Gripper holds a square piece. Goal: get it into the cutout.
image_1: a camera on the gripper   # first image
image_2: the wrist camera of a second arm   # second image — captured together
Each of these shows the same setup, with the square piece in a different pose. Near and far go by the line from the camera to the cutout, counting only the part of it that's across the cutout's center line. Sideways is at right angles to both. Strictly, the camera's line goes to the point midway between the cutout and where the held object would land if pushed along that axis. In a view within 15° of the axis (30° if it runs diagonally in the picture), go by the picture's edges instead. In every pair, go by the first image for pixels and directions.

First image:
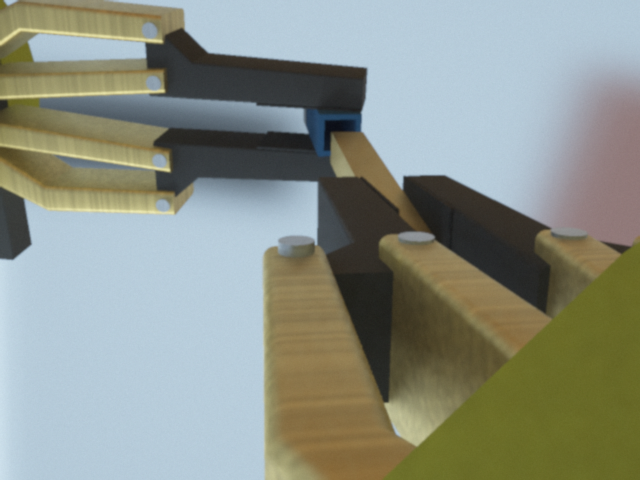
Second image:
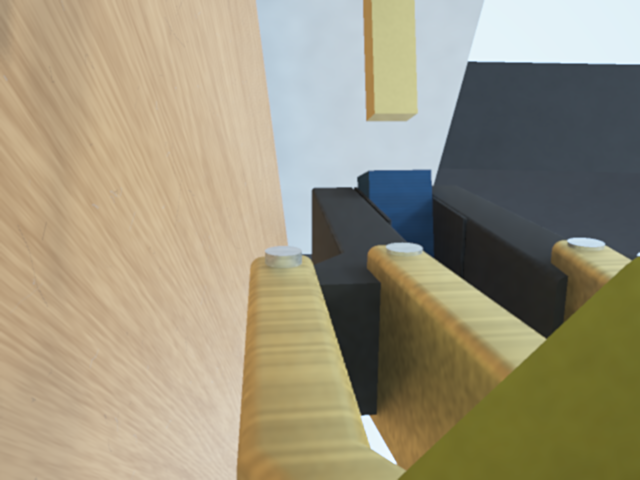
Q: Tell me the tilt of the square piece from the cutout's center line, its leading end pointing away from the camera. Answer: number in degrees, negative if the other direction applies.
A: 0.0

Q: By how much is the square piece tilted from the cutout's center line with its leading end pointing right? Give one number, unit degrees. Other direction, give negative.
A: 0.0

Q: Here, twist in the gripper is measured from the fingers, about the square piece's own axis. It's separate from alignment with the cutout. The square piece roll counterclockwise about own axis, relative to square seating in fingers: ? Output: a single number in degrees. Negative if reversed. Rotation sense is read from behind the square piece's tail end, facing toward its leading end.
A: 0.0
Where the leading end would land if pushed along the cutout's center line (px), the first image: (340, 135)

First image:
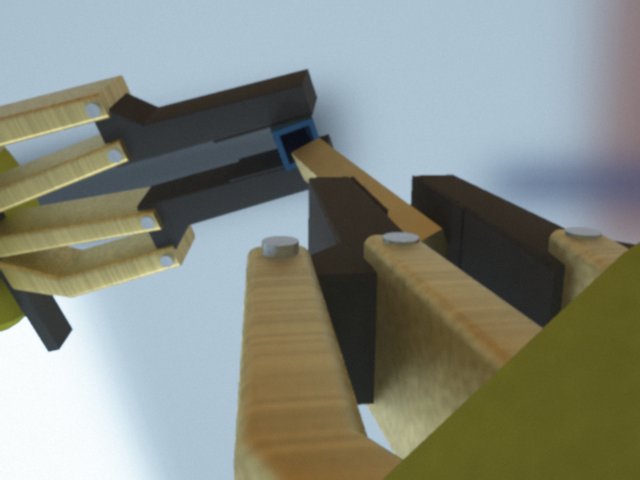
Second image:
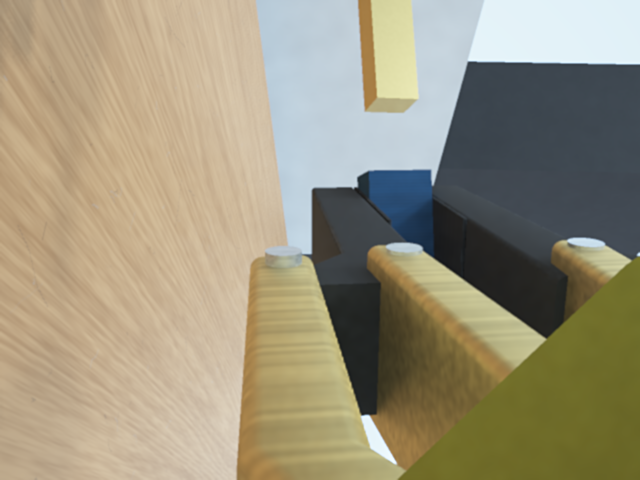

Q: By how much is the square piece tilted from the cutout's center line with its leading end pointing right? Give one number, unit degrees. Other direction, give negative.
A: -7.9

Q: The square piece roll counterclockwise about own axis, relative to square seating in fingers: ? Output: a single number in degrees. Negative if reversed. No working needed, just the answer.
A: 25.8
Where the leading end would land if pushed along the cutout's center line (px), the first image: (303, 144)

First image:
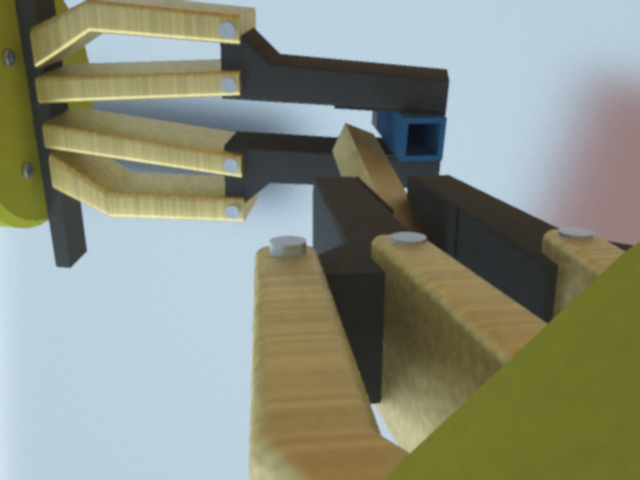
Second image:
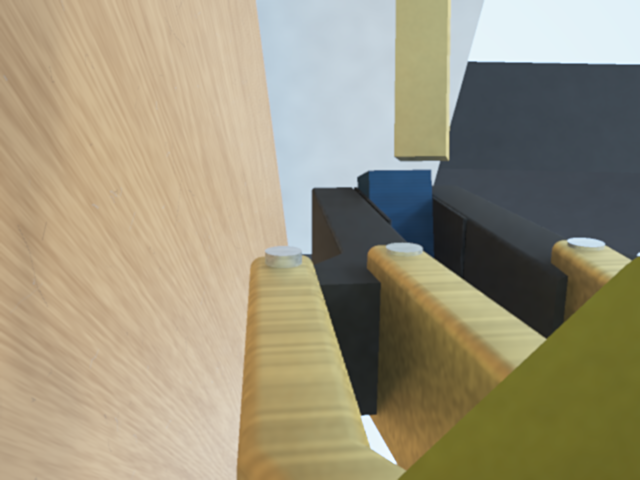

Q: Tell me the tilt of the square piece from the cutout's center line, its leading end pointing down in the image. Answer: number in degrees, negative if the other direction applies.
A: -1.9

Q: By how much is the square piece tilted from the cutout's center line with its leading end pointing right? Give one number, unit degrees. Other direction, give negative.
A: 1.7

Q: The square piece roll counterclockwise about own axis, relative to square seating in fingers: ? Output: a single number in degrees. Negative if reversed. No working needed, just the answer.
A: -21.4
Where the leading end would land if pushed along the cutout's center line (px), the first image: (352, 141)

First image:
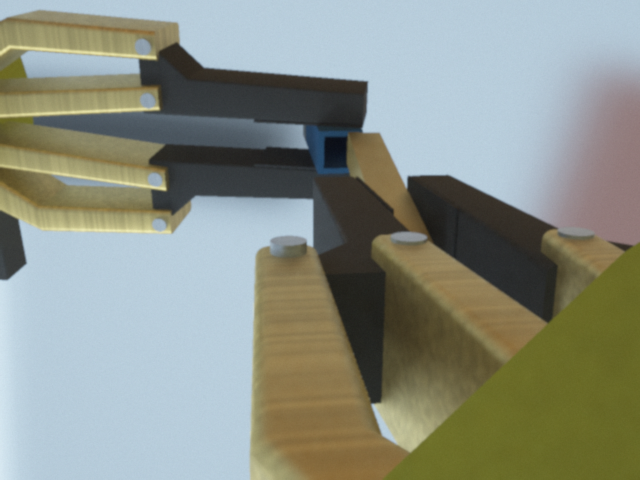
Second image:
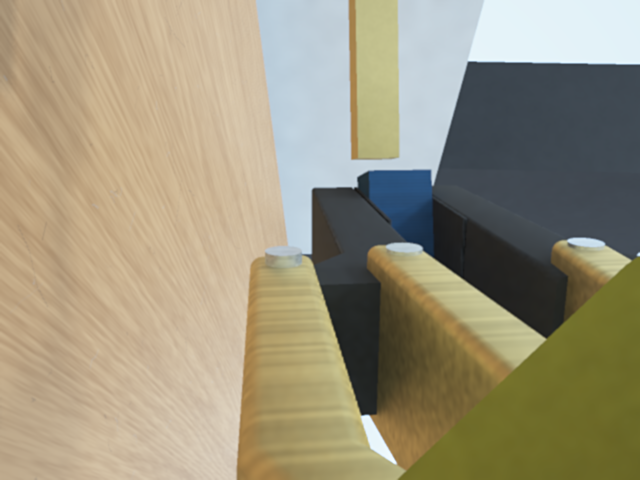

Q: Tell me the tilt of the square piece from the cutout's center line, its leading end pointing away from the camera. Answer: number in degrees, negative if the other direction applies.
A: 2.4

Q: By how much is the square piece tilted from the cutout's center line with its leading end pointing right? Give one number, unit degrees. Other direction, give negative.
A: 3.8

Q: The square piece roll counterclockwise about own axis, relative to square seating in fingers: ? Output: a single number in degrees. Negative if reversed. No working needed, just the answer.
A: 0.0
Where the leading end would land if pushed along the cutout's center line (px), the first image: (360, 143)

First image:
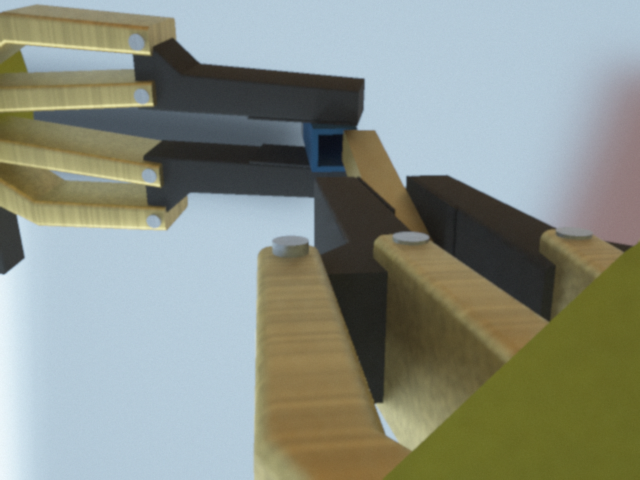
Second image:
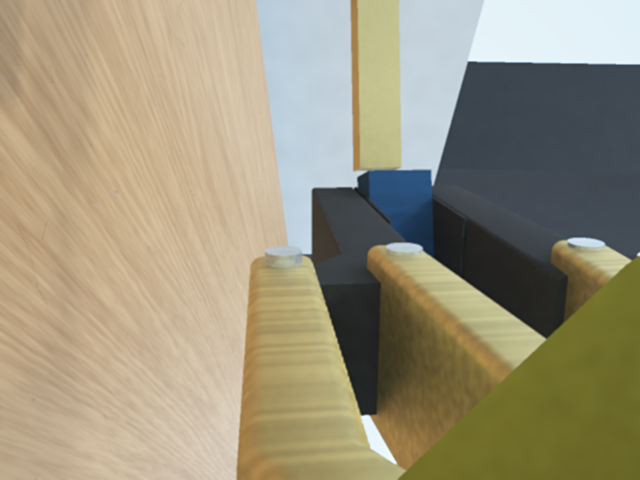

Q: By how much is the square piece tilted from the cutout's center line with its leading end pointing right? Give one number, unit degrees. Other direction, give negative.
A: 1.7

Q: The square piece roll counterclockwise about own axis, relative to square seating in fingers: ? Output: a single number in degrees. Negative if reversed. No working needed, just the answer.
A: 0.0
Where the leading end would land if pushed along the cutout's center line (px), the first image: (357, 143)
